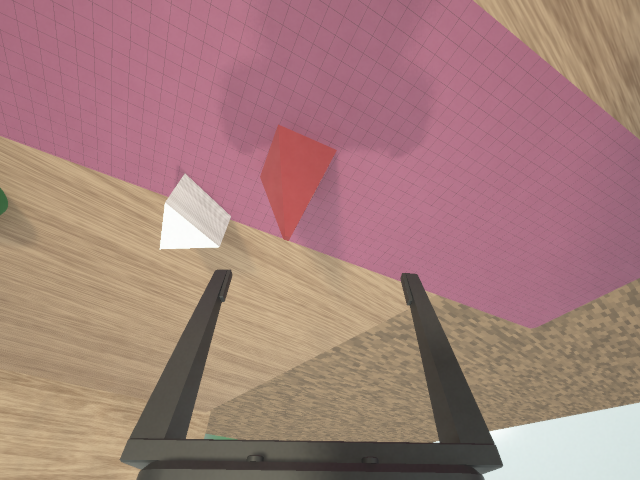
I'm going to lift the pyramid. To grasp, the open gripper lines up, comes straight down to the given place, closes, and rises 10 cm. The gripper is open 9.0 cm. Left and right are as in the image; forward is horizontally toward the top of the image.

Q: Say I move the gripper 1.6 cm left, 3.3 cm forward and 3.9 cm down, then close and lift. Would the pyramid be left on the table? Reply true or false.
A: true
